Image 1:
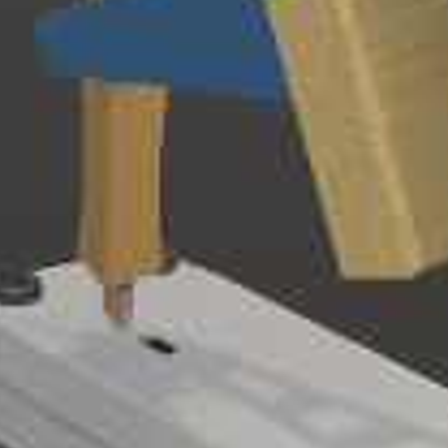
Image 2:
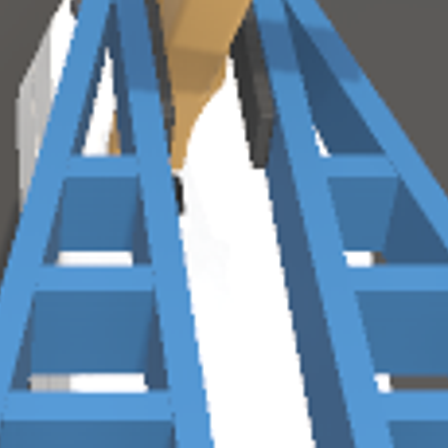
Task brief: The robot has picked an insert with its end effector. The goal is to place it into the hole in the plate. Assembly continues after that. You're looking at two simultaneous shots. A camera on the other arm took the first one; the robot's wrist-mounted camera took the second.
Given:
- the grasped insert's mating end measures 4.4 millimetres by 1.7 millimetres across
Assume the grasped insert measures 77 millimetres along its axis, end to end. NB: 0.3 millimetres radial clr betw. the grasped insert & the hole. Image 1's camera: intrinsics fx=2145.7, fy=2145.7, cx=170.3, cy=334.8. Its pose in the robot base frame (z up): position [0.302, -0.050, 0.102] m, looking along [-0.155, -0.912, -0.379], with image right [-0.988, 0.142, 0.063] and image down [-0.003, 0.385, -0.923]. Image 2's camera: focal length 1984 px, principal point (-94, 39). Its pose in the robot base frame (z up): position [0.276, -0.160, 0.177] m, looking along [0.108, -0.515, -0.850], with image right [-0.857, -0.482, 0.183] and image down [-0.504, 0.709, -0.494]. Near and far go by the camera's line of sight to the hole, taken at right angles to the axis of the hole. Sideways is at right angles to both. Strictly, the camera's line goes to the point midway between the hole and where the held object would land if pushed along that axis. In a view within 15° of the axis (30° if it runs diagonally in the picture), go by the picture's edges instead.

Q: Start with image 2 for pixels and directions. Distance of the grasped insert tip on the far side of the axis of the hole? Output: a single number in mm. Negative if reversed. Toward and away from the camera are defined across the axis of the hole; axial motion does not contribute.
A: 0.6

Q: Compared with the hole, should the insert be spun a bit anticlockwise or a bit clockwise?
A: anticlockwise

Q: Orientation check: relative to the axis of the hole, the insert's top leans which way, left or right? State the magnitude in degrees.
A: Left, 3°

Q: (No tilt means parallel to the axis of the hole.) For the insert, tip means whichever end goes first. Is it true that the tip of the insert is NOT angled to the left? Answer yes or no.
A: yes

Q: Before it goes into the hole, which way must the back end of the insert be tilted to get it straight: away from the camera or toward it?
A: The back end must be tilted 15° away from the camera.

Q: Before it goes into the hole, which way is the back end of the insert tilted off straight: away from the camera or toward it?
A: The back end is tilted 15° toward the camera.
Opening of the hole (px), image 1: (159, 345)
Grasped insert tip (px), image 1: (118, 319)
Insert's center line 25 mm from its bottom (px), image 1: (123, 118)
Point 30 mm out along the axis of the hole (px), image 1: (177, 73)
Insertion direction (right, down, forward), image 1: [-0.06, 0.92, 0.38]
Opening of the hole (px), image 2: (171, 194)
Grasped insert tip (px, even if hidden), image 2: (141, 150)
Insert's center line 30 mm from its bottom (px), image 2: (183, 45)
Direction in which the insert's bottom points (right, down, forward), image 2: [0.00, 0.33, 0.94]
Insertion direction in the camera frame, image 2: [-0.18, 0.49, 0.85]
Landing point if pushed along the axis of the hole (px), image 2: (133, 163)
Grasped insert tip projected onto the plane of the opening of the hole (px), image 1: (116, 342)
